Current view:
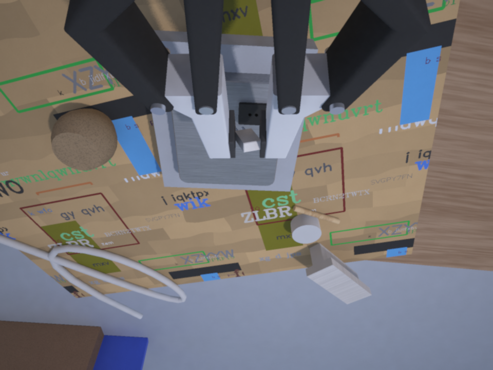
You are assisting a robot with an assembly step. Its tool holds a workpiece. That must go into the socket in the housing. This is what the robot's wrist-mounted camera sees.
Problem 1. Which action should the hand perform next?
Swing the workpiece's back end 17.5 deg to the left and 8.6 deg further from the camera, pivoting on its leading end. Twist it 3.2 deg clockwise, as seen from its back end. Move the workpiece 7.2 mm to the right and 5.3 mm further from the camera. Then push it straight in.
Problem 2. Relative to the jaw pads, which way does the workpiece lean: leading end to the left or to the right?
Left
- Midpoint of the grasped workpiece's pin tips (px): (239, 128)
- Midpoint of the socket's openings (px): (253, 115)
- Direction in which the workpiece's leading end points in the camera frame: [-0.30, -0.53, 0.80]
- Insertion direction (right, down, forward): [0.00, -0.67, 0.74]
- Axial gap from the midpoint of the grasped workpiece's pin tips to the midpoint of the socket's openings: 22.0 mm
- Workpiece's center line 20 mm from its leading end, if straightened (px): (238, 152)
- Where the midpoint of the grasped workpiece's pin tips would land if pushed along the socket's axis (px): (239, 106)
